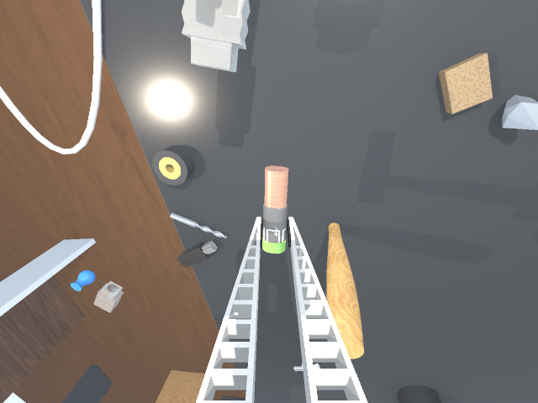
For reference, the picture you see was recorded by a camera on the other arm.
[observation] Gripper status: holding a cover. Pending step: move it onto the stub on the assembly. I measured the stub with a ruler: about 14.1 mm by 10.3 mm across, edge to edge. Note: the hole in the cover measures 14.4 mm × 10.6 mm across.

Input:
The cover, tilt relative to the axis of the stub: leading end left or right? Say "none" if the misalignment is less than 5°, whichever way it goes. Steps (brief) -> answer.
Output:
Leading end at (214, 68)
20 mm back along its center line: (217, 21)
If it were straight, that would be at (211, 21)
The difference has a component of 5.7 px right
At about 2.09 px/mm, that's 5.7 / 2.09 = 2.7 mm
Its back end leans asin(2.7 / 20) = 8° that way, so its leading end points left
Answer: Left
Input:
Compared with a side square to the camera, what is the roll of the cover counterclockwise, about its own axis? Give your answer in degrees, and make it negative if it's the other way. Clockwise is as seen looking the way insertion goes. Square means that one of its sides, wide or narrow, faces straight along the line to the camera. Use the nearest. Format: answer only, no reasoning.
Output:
-15
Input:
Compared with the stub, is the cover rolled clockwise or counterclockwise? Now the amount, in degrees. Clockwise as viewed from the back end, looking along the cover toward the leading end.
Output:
7° counterclockwise
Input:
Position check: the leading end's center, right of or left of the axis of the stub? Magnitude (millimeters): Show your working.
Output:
Leading end at (214, 68), stub at (276, 168)
Gap along the axis ≈ 51.9 mm
Pushed straight on, it lands at (221, 163)
Its miss has a component of 55.2 px left
Scale that way ≈ 1.65 px/mm
Offset = 55.2 / 1.65 = 33.5 mm
Answer: 33.5 mm left
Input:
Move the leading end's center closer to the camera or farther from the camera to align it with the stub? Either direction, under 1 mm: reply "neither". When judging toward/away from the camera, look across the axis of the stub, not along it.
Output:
Closer
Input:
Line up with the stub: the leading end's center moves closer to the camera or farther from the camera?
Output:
Closer
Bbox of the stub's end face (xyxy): [265, 165, 288, 171]
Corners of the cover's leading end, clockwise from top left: (189, 63), (230, 70), (236, 72), (200, 66)
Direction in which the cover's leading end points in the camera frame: [-0.16, 0.89, 0.43]
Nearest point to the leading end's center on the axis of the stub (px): (280, 69)
